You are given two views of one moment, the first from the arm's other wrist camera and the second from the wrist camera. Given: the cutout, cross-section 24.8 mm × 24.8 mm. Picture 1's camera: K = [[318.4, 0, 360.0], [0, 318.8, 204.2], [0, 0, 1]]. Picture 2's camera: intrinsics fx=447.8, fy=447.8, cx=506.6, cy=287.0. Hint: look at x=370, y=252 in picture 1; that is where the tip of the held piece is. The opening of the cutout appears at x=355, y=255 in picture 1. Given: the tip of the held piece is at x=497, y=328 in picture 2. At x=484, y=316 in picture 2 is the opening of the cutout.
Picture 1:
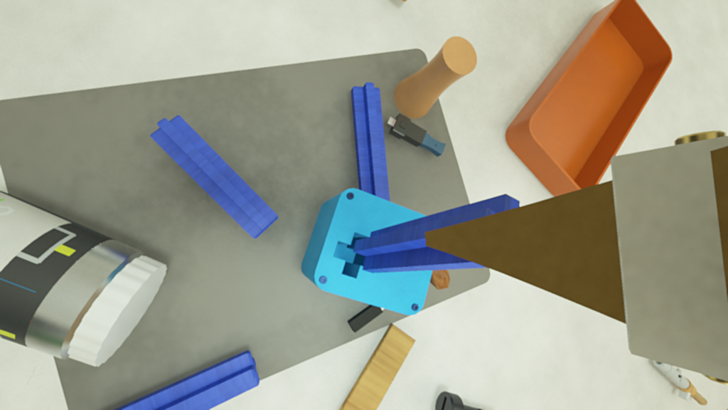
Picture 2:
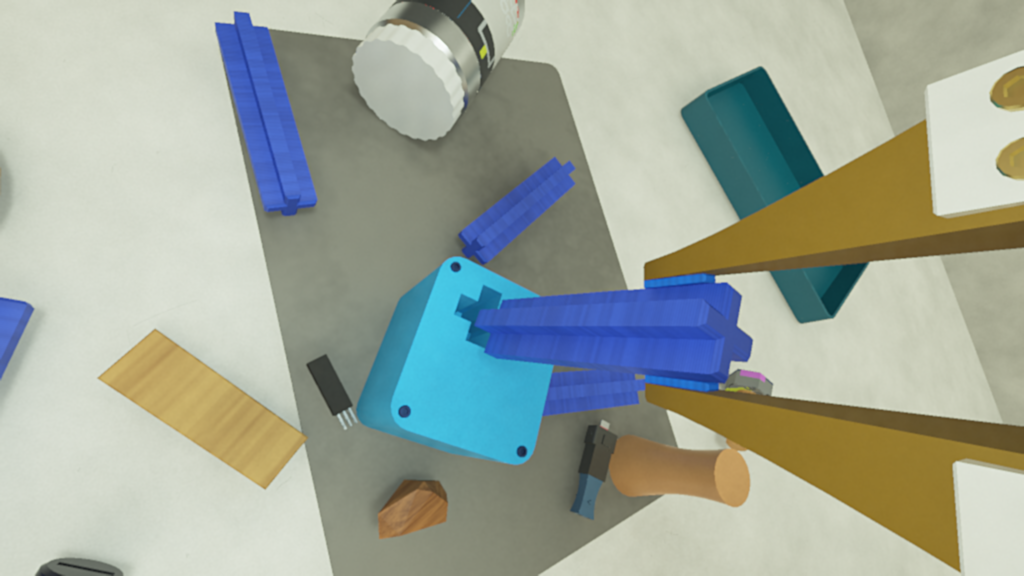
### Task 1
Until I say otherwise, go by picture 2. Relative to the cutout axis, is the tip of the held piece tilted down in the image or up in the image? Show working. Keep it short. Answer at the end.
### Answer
Tip at x=497, y=328
50 mm back along its center line: x=592, y=330
If it were straight, that would be at x=577, y=300
The difference has a component of 34.0 px down in the image
At about 3.42 px/mm, that's 34.0 / 3.42 = 9.9 mm
Its tail end leans asin(9.9 / 50) = 11° that way, so its tip points up in the image
Answer: Up
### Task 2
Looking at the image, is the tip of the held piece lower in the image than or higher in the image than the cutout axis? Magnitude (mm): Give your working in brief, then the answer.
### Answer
Tip at x=497, y=328, cutout at x=484, y=316
Gap along the axis ≈ 7.8 mm
Pushed straight in, it lands at x=488, y=332
Its miss has a component of 16.5 px down in the image
Scale that way ≈ 2.49 px/mm
Offset = 16.5 / 2.49 = 6.6 mm
Answer: Lower, 6.6 mm
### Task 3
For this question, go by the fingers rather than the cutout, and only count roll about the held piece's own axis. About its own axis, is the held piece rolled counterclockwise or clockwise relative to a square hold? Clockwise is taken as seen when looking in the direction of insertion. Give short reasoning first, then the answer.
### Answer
Across its tip, its midline runs from x=489, y=352 to x=505, y=305
Square in the fingers, that would run from x=497, y=354 to x=498, y=303
So it's rolled about 22° clockwise
Answer: Clockwise
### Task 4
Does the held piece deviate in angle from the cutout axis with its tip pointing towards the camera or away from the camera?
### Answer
Towards
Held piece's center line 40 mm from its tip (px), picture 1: x=413, y=245
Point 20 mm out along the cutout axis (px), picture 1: x=366, y=257
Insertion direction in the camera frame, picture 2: [-0.48, 0.25, 0.84]
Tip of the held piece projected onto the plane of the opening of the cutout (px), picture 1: x=366, y=251
